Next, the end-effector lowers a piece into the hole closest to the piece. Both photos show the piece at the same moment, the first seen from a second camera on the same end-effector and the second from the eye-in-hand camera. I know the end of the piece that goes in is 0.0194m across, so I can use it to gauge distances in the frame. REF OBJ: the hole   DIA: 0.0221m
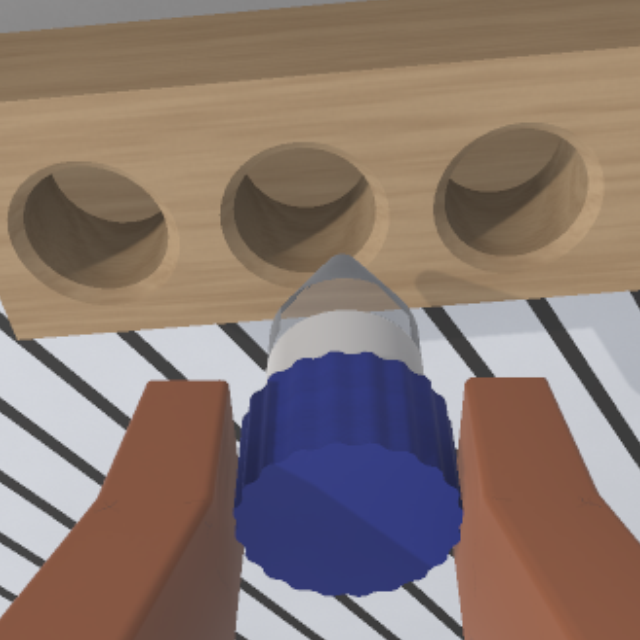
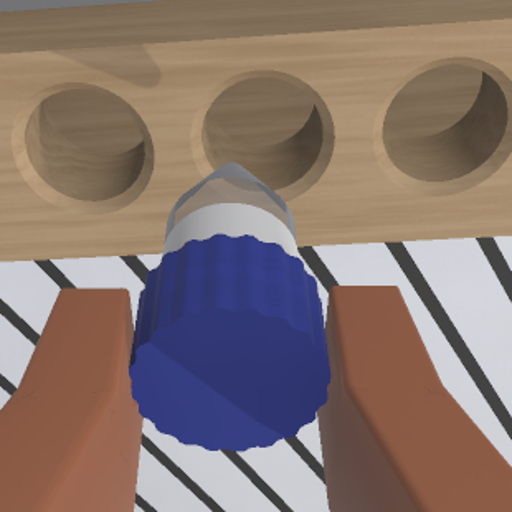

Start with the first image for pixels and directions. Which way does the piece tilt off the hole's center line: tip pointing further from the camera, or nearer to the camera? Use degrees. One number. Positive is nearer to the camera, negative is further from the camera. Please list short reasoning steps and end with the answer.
Tip at (342, 268)
30 mm back along its center line: (345, 404)
If it were straight, that would be at (349, 412)
The difference has a component of 8.2 px nearer to the camera
At about 5.98 px/mm, that's 8.2 / 5.98 = 1.4 mm
Its back end leans asin(1.4 / 30) = 3° that way, so its tip points further from the camera
Answer: -3

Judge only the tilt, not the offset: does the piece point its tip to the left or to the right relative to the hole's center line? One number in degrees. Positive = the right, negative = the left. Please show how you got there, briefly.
Tip at (342, 268)
30 mm back along its center line: (345, 404)
If it were straight, that would be at (349, 412)
The difference has a component of 3.9 px to the left
At about 8.27 px/mm, that's 3.9 / 8.27 = 0.5 mm
Its back end leans asin(0.5 / 30) = 1° that way, so its tip points to the right
Answer: 1

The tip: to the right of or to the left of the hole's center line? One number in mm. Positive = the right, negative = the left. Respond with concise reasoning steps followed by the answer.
Tip at (342, 268), hole at (305, 220)
Gap along the axis ≈ 13.0 mm
Pushed straight in, it lands at (339, 219)
Its miss has a component of 34.6 px to the right
Scale that way ≈ 6.51 px/mm
Offset = 34.6 / 6.51 = 5.3 mm
Answer: 5.3

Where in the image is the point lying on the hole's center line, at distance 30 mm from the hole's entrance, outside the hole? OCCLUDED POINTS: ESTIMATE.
(305, 345)

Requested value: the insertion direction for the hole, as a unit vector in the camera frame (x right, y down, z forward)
[-0.04, -0.72, 0.69]

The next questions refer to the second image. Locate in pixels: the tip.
(231, 175)

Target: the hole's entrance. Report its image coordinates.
(262, 141)

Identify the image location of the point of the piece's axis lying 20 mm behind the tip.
(230, 244)

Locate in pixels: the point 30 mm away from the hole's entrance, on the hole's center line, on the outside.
(264, 228)

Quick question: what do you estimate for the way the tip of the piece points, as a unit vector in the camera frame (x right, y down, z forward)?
[0.00, -0.67, 0.74]

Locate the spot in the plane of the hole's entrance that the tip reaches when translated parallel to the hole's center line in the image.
(232, 141)
